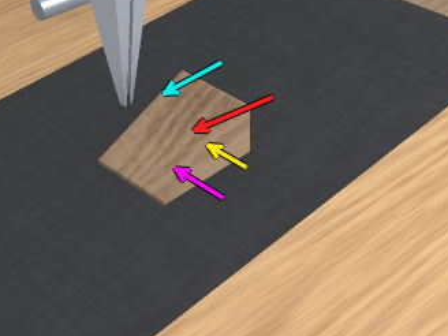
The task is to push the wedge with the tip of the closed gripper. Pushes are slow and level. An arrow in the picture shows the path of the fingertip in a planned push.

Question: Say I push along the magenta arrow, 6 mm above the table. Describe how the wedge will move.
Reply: It slides, and turns clockwise by about 15° (seen from above).
